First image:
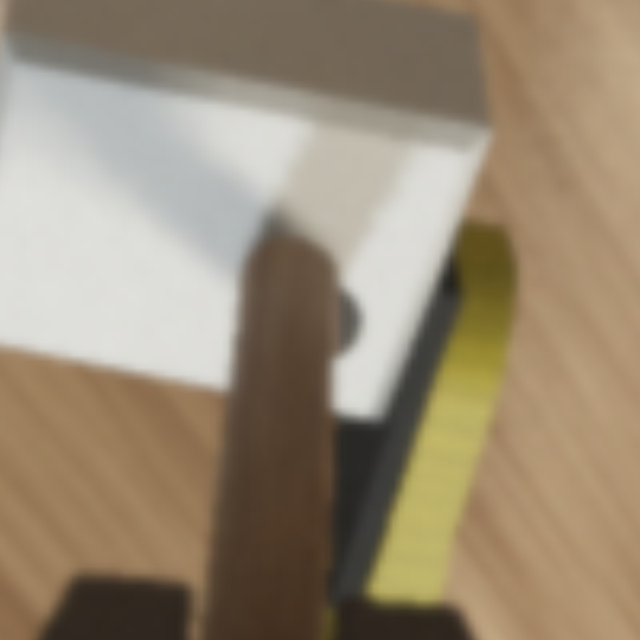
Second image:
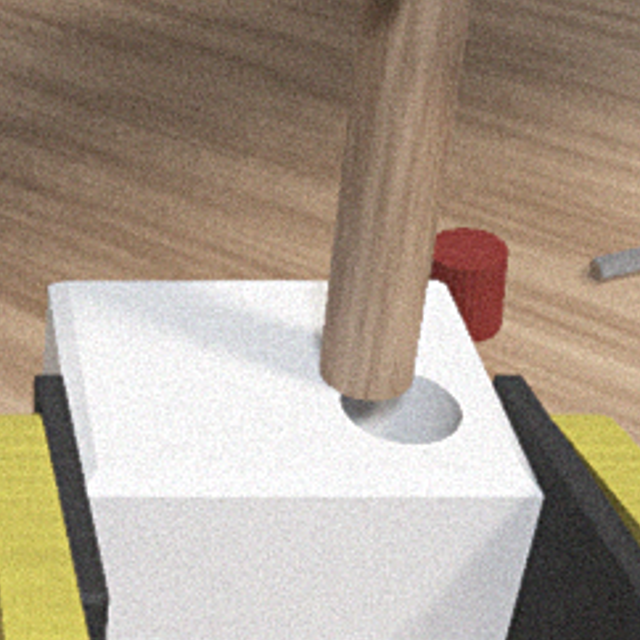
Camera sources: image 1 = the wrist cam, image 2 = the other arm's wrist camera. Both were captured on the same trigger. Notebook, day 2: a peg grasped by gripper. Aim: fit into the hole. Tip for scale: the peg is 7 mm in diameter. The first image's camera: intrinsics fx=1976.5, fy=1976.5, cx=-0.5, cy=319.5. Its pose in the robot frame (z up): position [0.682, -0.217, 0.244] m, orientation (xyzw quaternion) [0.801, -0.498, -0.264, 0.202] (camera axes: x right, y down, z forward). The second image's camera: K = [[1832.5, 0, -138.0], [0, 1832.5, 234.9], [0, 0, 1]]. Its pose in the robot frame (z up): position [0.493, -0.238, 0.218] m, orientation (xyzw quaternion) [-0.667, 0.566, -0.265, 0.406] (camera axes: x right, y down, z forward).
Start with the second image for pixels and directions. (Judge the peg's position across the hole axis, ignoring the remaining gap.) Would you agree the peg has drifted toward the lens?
No
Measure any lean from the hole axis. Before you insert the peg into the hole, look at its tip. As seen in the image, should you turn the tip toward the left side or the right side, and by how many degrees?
The left side, 2 degrees
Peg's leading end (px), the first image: (289, 277)
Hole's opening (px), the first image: (300, 322)
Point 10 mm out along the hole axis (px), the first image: (299, 417)
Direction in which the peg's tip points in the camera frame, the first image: [0.16, -0.61, 0.77]
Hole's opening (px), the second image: (400, 406)
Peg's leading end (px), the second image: (365, 371)
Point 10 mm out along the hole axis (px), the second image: (423, 294)
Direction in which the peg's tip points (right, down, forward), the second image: [0.04, 0.84, 0.55]
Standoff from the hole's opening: 0.2 mm
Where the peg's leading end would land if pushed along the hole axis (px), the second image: (365, 374)
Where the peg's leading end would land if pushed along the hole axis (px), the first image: (289, 275)
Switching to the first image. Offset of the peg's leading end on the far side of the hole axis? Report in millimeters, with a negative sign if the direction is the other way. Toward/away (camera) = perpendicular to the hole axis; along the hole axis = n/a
-4.1
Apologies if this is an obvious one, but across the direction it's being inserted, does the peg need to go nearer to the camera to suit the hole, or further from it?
further
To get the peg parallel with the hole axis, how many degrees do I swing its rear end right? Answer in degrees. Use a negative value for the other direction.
2
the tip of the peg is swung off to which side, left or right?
right
